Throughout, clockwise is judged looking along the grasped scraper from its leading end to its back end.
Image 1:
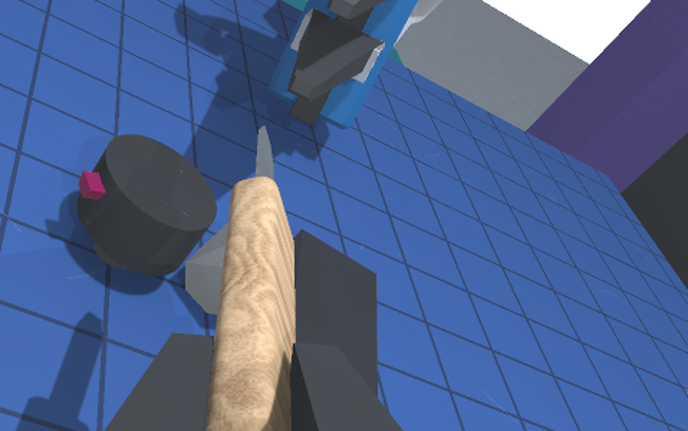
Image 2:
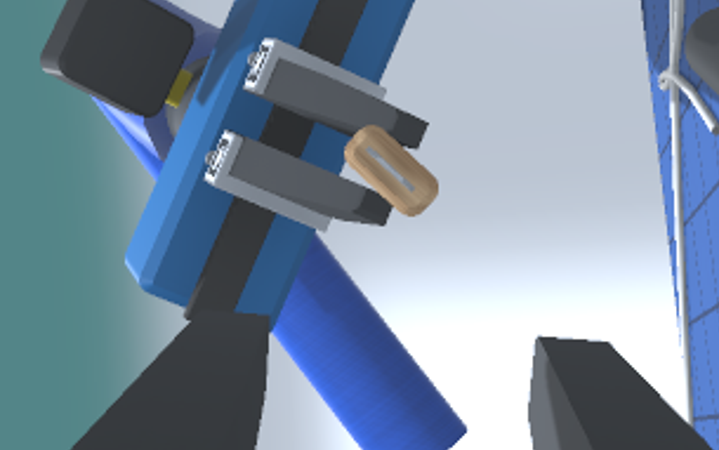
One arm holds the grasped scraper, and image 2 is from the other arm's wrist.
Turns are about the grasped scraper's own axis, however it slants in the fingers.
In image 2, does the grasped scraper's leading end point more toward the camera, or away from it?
Toward

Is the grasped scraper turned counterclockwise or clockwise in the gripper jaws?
Clockwise

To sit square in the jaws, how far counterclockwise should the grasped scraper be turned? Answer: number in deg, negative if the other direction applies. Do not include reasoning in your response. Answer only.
19
